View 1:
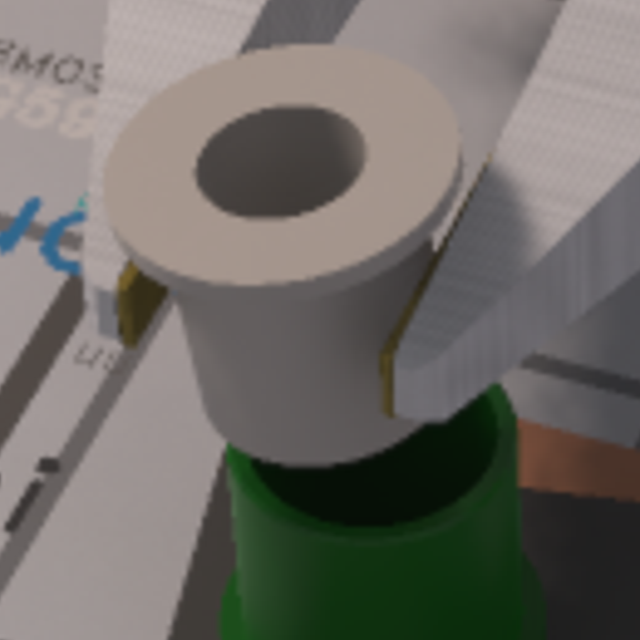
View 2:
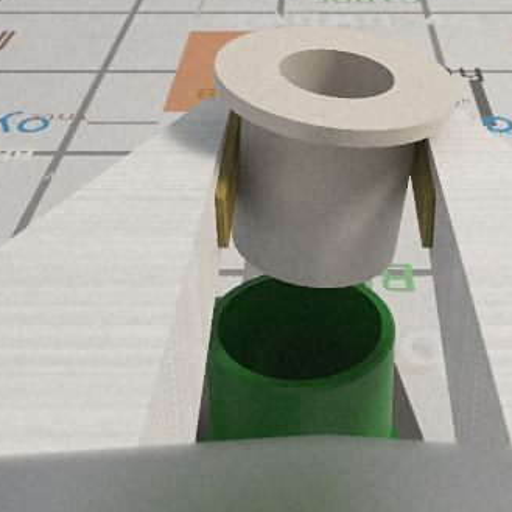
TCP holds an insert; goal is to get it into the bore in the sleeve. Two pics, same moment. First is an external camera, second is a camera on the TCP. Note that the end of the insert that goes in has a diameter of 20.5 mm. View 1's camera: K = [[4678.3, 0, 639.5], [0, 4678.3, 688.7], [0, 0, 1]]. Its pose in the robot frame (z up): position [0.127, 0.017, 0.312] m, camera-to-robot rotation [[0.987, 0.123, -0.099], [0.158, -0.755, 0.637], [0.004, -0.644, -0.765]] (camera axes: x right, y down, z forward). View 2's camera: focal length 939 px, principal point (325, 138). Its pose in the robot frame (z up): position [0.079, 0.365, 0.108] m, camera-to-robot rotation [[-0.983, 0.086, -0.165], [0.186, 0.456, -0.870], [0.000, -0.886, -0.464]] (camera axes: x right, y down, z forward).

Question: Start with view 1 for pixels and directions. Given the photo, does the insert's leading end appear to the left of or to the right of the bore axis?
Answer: left

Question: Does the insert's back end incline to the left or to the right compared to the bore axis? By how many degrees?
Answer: left, 6°

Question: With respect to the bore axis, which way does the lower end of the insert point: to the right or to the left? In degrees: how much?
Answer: right, 6°

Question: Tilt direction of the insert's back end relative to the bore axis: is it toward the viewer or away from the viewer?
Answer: away

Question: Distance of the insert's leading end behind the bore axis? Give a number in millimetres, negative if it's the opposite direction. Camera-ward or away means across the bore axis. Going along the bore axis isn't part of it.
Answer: -3.0
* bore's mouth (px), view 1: (372, 433)
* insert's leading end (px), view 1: (327, 375)
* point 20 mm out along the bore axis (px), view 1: (362, 258)
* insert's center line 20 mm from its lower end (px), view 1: (286, 186)
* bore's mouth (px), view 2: (299, 323)
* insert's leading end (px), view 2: (313, 237)
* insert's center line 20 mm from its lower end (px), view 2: (334, 92)
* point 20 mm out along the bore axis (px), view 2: (297, 186)
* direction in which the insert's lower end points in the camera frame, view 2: [-0.12, 0.88, 0.46]
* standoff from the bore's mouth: 10.2 mm
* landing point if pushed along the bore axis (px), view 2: (314, 303)
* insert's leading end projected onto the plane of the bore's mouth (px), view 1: (333, 462)

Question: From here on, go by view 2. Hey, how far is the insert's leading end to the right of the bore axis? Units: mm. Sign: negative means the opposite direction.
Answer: 1.9
